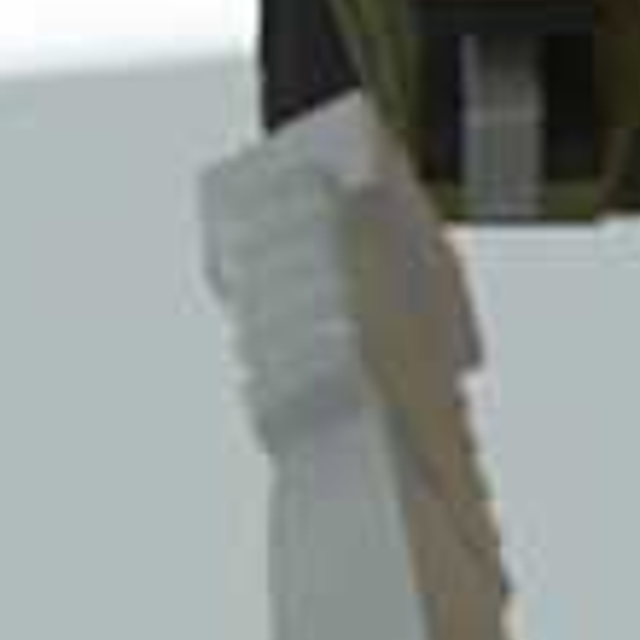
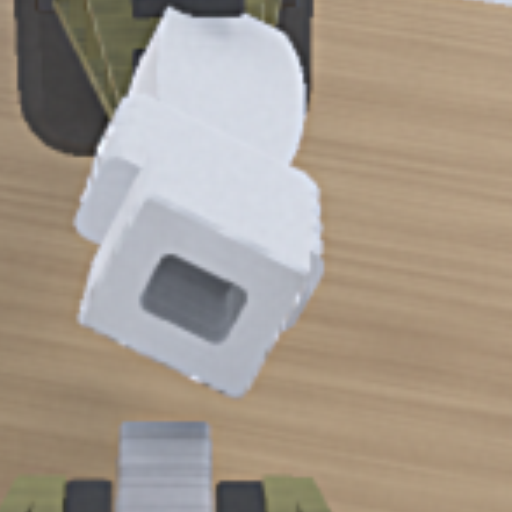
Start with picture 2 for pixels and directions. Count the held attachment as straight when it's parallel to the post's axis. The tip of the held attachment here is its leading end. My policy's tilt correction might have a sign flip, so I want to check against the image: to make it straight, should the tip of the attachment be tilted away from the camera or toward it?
The tip should be tilted away from the camera.
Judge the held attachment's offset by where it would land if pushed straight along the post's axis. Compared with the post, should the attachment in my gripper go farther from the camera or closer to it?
It should go farther from the camera.
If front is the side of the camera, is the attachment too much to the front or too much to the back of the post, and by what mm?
Too much to the front, 8.2 mm.
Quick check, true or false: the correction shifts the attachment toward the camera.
False
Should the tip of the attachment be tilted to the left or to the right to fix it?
The tip should be tilted to the right.
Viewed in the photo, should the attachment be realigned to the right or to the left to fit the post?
Left
